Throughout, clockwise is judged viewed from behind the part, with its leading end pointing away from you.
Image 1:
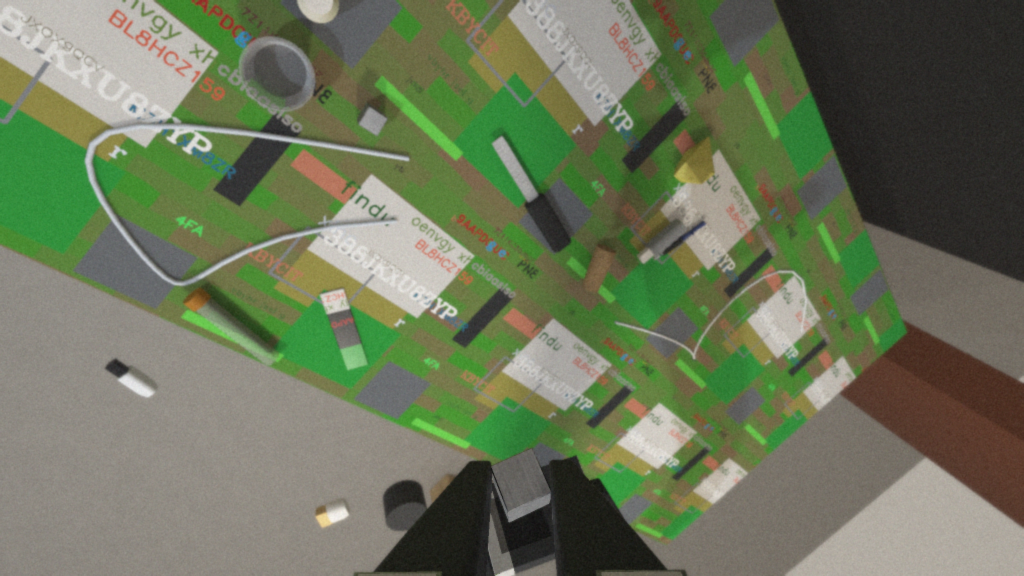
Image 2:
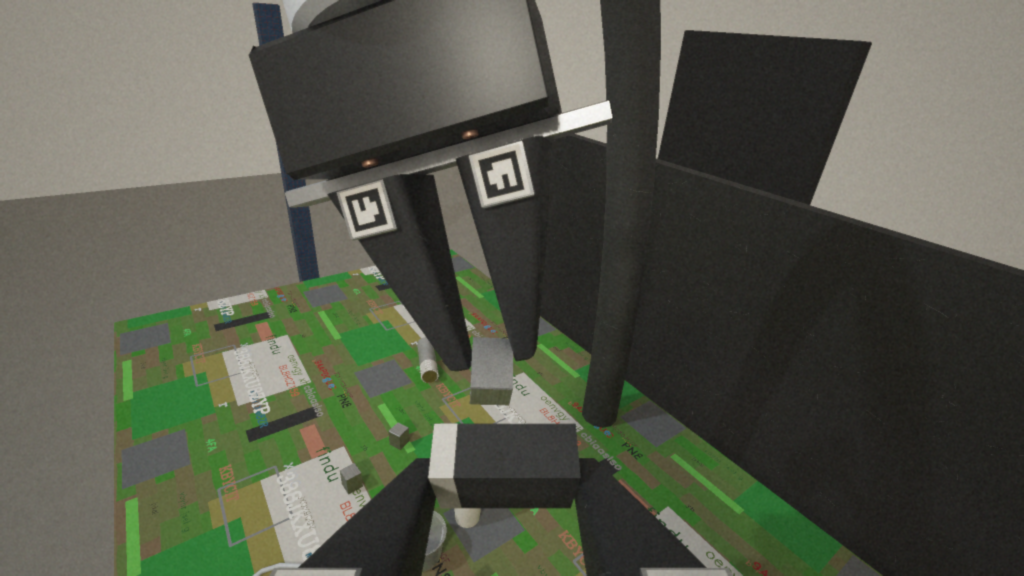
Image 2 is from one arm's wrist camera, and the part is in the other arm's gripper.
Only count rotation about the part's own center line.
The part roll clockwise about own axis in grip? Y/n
no
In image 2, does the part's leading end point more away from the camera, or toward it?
toward
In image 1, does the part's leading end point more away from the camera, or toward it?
away
